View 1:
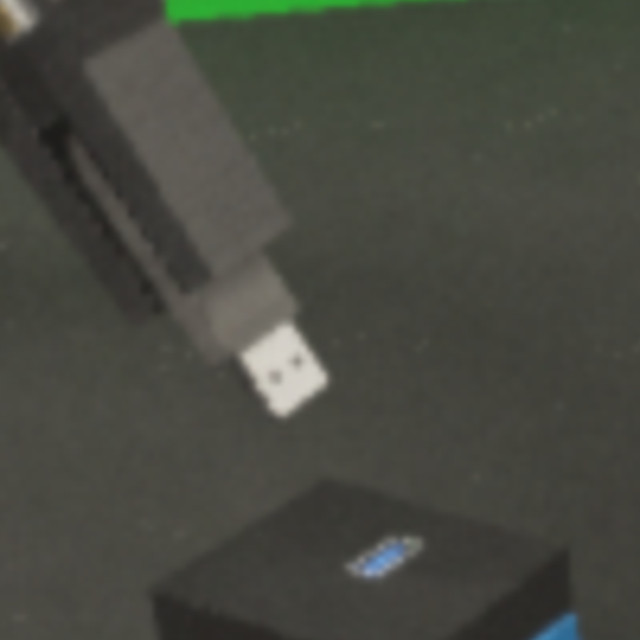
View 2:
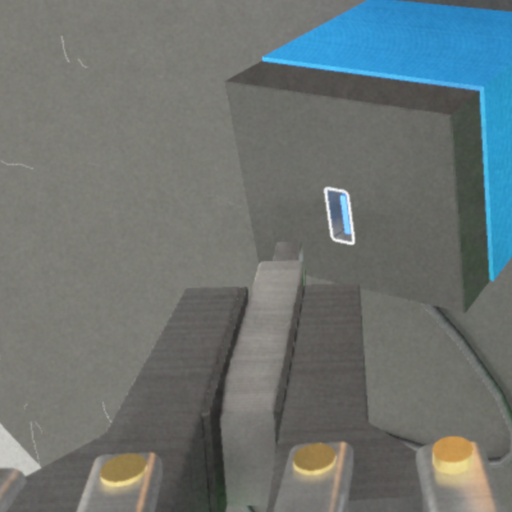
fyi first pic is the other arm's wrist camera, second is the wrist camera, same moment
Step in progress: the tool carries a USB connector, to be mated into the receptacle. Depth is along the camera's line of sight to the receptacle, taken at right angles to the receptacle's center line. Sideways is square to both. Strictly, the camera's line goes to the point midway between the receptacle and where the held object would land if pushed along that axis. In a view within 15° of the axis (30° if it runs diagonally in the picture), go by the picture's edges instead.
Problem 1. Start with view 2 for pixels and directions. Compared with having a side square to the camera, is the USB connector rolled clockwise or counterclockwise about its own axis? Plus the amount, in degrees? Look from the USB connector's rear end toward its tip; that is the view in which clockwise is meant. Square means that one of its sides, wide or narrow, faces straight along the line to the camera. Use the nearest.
13° counterclockwise
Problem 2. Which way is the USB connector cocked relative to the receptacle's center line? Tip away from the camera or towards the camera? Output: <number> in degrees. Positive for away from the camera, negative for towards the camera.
28
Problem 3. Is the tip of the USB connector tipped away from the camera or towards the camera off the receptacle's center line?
Away
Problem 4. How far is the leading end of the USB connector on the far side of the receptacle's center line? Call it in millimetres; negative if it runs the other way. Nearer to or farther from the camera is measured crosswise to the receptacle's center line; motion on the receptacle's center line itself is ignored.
-11.3
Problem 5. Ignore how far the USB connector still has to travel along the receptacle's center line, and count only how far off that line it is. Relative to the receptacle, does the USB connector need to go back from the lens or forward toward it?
Back from the lens, 11.3 mm.
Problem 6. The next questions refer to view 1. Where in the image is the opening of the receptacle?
[385, 556]
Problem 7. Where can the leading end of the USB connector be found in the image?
[299, 403]
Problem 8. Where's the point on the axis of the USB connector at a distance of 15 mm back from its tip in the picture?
[246, 324]
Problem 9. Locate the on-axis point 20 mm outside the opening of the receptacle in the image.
[374, 451]
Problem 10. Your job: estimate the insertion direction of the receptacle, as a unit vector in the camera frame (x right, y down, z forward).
[0.06, 0.83, 0.55]
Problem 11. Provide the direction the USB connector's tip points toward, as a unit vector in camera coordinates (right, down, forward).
[0.53, 0.80, 0.29]
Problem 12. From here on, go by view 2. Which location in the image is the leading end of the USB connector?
[290, 270]
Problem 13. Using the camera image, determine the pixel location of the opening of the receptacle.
[339, 216]
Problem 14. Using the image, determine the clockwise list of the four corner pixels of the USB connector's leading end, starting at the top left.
[277, 241], [302, 241], [304, 299], [279, 300]
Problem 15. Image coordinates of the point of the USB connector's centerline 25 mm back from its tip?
[275, 343]
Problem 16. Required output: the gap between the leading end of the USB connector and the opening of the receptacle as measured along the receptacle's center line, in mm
29.5
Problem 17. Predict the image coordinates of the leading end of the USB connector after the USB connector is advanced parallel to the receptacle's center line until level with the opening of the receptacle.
[373, 196]
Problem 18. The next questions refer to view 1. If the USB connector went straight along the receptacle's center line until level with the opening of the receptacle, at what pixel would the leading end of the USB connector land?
[320, 559]
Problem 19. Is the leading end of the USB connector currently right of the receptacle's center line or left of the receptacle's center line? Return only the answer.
Left
